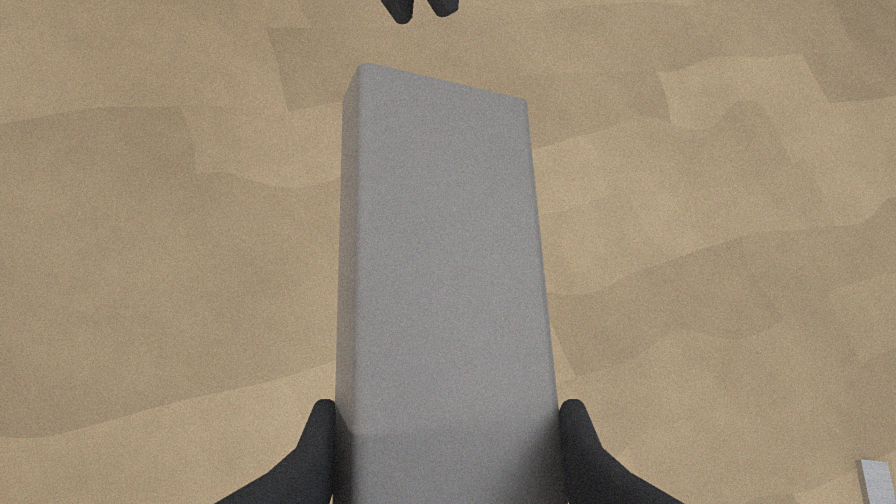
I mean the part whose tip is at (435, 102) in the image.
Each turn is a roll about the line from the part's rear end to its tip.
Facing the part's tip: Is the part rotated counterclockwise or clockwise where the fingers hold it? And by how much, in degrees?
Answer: counterclockwise, 22 deg
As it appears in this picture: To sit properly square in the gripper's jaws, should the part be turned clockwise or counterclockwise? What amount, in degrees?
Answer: counterclockwise, 22 deg
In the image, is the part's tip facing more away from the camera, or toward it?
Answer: away
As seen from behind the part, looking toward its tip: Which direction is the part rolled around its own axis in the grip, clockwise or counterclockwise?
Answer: clockwise
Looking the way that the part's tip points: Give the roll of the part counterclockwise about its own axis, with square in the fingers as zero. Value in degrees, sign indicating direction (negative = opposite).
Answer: -22
